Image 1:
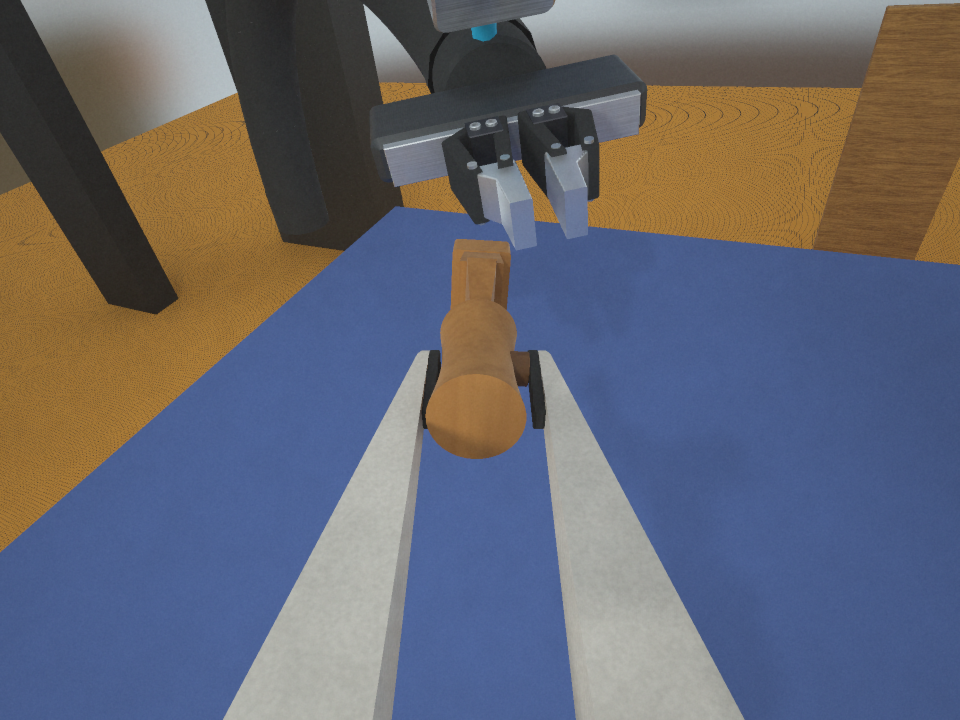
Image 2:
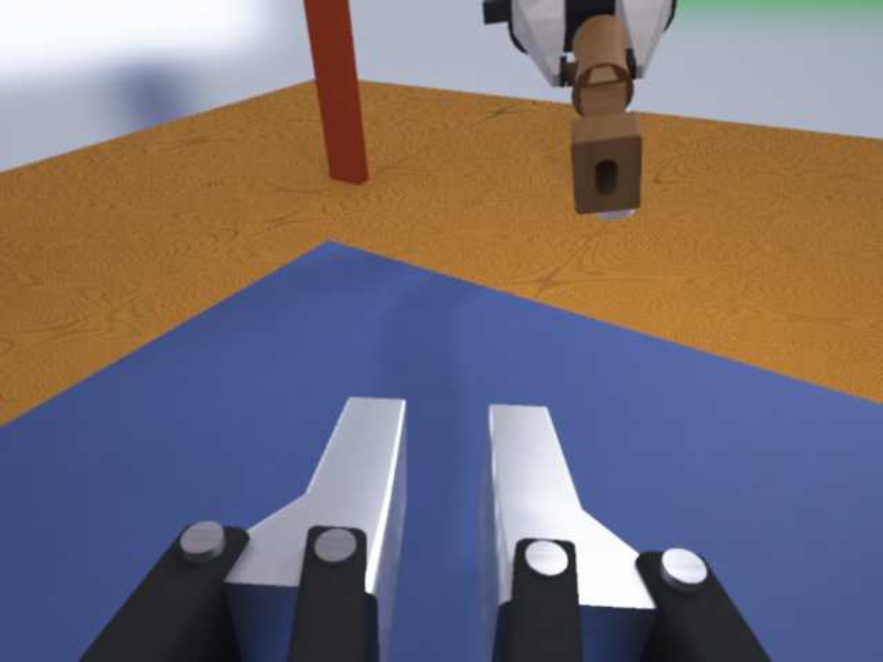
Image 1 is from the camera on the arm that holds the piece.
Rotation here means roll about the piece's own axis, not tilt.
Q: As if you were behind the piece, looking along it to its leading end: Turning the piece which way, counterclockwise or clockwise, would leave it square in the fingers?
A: Counterclockwise
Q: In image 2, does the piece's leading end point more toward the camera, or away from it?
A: Toward
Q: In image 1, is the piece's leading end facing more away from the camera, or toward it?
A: Away
